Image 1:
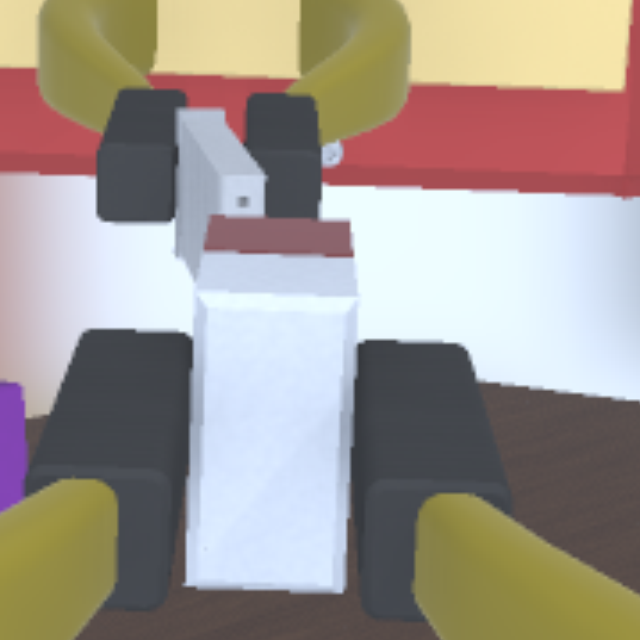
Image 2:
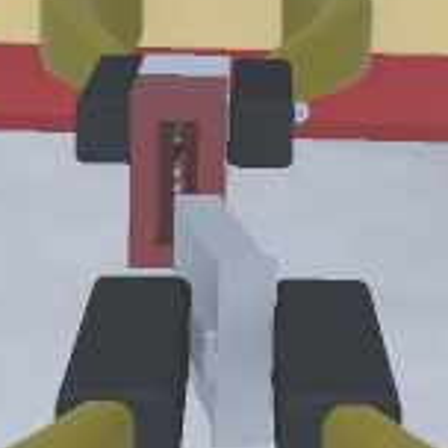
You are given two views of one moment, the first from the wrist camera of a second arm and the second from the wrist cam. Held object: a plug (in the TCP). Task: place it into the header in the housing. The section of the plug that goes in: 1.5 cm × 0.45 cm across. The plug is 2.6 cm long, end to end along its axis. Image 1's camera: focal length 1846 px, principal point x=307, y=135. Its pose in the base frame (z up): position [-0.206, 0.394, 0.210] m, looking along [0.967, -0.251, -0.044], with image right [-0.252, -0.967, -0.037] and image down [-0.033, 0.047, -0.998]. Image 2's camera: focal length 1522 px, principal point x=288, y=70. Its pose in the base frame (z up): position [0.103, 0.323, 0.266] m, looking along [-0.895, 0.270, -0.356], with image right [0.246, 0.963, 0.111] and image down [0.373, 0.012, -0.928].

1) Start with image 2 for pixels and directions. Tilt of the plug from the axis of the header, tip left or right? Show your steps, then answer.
Tip at x=194, y=265
20 mm back along its center line: x=232, y=332
If it were straight, that would be at x=183, y=343
The difference has a component of 46.6 px right
At about 11.29 px/mm, that's 46.6 / 11.29 = 4.1 mm
Its back end leans asin(4.1 / 20) = 12° that way, so its tip points left
Final answer: left
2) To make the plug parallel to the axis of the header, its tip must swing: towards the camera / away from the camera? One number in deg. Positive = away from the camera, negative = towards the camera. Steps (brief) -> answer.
Tip at x=194, y=265
20 mm back along its center line: x=232, y=332
If it were straight, that would be at x=183, y=343
The difference has a component of 16.1 px towards the camera
At about 10.59 px/mm, that's 16.1 / 10.59 = 1.5 mm
Its back end leans asin(1.5 / 20) = 4° that way, so its tip points away from the camera
Final answer: -4
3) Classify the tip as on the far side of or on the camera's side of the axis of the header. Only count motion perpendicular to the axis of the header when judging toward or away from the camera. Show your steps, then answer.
Image 2: tip at x=194, y=265, header at x=176, y=184
Image 1: tip at x=241, y=250, header at x=274, y=345
Let g be the gap along the axis, d the offset away from image 2's camera, and s the offset to the right in image 2
s ≈ 3.6 mm
In image 2 it looks 7.7 mm out along the axis: 0.3 g + 0.95 d - 0.03 s = 7.7
In image 1 it looks 9.1 mm out along the axis: 0.3 g - 0.94 d - 0.14 s = 9.1
Solving: g = 29.0 mm, d = -1.0 mm
Final answer: camera's side
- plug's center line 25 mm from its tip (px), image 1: x=199, y=183
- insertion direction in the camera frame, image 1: [0.01, 0.19, -0.98]
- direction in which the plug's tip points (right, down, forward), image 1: [0.22, 0.24, -0.95]
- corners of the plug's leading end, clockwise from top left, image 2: x=174, y=194, x=218, y=193, x=214, y=335, x=171, y=337
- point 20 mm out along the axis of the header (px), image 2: x=164, y=238
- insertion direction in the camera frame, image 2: [-0.01, -0.22, 0.98]
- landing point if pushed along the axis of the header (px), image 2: x=206, y=182
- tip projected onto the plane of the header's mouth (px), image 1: x=230, y=339
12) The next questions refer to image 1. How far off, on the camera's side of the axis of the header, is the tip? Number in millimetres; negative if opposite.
0.2
